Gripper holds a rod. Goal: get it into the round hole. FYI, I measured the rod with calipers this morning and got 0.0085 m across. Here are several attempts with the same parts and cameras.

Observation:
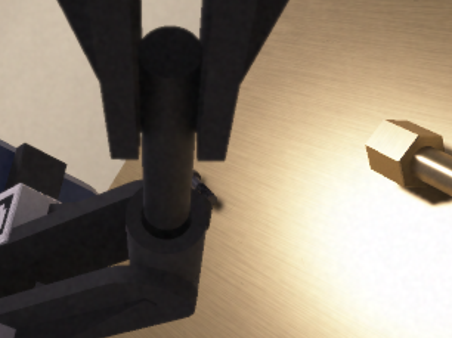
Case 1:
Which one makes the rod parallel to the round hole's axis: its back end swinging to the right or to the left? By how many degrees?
0.0°
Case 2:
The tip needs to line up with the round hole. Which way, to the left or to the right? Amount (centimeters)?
0.00 cm
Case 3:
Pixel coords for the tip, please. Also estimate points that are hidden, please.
[166, 208]
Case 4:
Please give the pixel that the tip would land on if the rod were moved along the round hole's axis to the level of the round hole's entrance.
[166, 216]
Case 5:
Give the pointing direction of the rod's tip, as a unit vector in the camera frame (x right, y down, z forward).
[0.02, 0.43, 0.90]

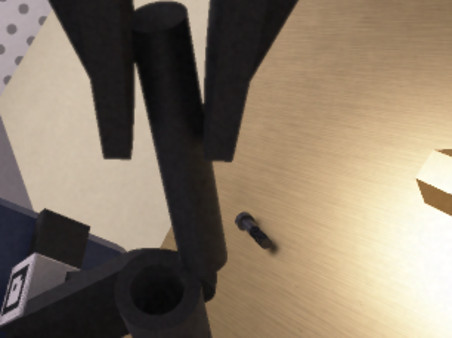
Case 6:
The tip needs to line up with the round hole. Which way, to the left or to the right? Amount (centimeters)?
left, 0.94 cm
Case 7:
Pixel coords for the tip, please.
[203, 258]
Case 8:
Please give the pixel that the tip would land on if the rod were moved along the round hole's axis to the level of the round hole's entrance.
[204, 264]
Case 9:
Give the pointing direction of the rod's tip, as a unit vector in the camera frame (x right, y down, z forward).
[0.19, 0.73, 0.65]

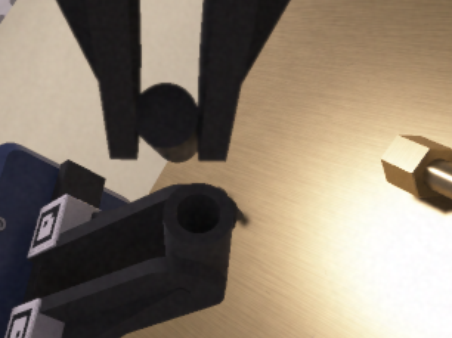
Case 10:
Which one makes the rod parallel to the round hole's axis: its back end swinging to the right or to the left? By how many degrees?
right, 1.0°
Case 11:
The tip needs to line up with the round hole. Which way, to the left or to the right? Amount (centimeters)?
right, 0.41 cm
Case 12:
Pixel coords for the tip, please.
[177, 140]
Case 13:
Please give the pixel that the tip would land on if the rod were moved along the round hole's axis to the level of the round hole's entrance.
[179, 209]
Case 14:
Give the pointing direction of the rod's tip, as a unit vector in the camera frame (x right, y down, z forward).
[0.08, -0.02, 1.00]

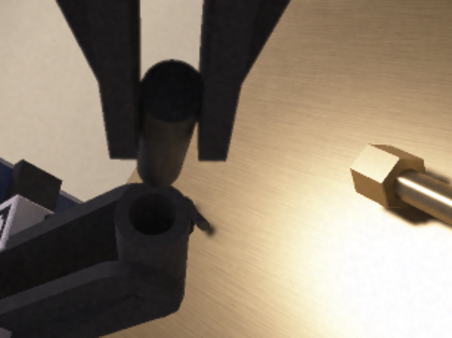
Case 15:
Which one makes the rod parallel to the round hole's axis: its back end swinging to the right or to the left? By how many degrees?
left, 1.9°
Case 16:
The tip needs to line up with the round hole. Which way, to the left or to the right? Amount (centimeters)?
left, 0.13 cm
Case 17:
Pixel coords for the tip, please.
[159, 165]
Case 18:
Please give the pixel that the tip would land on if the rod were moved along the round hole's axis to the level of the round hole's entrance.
[158, 202]
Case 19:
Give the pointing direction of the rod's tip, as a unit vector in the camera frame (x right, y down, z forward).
[-0.01, 0.15, 0.99]

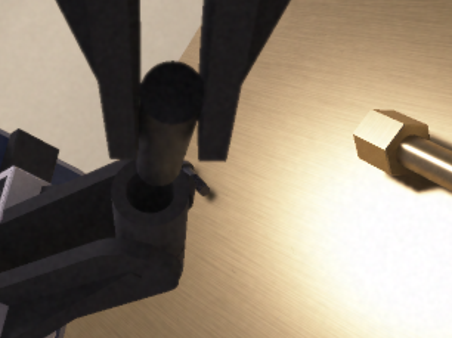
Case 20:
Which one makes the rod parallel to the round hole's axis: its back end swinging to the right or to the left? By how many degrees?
left, 2.0°
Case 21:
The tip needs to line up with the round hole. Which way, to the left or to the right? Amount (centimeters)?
left, 0.16 cm
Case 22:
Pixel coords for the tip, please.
[158, 164]
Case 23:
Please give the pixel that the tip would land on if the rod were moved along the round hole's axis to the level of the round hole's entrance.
[158, 184]
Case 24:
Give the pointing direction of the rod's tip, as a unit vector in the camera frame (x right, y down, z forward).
[-0.02, 0.14, 0.99]

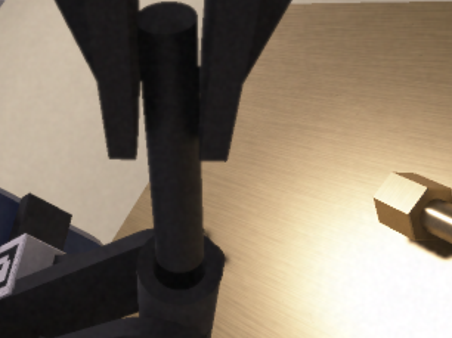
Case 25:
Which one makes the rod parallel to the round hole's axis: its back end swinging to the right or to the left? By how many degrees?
right, 4.5°
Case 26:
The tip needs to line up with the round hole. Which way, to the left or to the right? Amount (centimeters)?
0.00 cm
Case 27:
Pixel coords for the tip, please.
[179, 254]
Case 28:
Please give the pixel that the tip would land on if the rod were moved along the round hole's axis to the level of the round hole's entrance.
[179, 263]
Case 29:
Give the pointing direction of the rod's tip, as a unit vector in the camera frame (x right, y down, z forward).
[0.07, 0.71, 0.70]

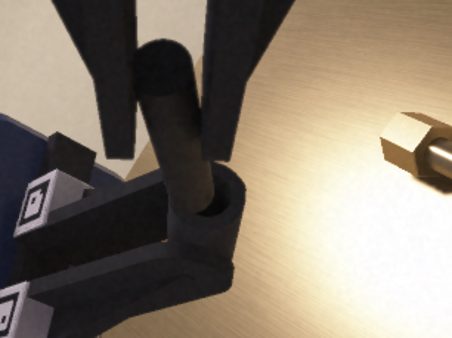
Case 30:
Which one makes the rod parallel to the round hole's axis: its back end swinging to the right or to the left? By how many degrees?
right, 6.3°
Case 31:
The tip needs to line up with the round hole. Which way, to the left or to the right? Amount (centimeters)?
right, 0.31 cm
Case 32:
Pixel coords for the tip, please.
[191, 191]
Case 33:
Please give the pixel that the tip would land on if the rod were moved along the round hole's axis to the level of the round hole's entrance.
[189, 215]
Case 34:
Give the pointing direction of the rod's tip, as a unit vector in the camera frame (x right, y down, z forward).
[0.14, 0.32, 0.94]

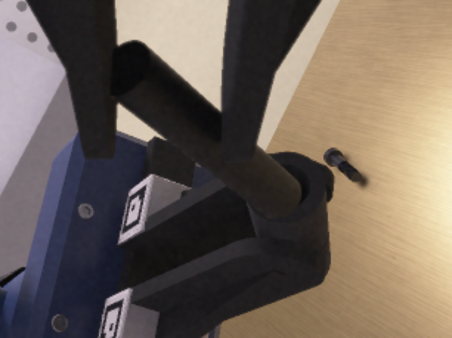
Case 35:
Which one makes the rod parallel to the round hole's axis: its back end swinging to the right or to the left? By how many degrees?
right, 20.8°
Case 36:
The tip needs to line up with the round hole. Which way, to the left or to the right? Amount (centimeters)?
right, 0.12 cm
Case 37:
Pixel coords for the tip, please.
[279, 196]
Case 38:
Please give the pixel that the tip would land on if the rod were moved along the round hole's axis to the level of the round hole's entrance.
[283, 219]
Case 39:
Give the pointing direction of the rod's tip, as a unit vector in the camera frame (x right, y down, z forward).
[0.57, 0.35, 0.74]
